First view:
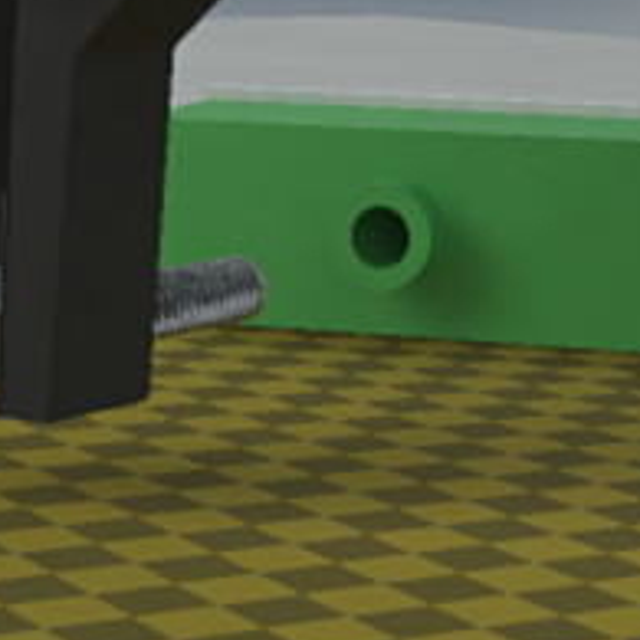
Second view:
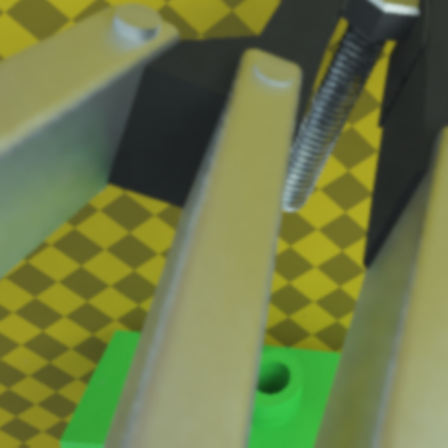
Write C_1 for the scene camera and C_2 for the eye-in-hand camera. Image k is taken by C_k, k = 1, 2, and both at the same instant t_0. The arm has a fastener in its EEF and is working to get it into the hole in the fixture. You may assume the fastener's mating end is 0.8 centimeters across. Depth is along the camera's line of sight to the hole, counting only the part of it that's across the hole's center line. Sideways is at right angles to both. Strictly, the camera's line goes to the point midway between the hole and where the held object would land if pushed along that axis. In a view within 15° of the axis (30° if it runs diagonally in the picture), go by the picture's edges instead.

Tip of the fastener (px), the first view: (241, 288)
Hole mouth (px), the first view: (380, 237)
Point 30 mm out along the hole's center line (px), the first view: (314, 264)
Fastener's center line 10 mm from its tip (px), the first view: (193, 297)
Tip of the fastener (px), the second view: (287, 197)
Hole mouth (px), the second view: (272, 377)
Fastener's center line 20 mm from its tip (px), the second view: (322, 124)
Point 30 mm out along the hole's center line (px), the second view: (279, 291)
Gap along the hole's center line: 58.5 mm
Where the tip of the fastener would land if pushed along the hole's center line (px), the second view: (271, 380)
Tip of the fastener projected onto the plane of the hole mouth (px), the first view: (380, 231)

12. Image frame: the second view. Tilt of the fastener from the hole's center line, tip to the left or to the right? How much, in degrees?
15.6 degrees left

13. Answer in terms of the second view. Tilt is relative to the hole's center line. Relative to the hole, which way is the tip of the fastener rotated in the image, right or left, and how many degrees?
Left, 15.6 degrees

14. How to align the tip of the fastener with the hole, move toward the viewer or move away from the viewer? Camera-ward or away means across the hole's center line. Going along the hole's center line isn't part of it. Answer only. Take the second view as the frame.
Away

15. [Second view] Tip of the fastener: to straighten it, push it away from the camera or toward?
Toward

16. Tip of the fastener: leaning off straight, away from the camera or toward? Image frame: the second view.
Away

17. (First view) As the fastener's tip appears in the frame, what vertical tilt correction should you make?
Tip tilted up

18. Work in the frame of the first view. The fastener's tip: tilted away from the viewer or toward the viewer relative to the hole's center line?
Toward

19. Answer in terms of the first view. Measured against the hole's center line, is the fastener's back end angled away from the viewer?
Yes
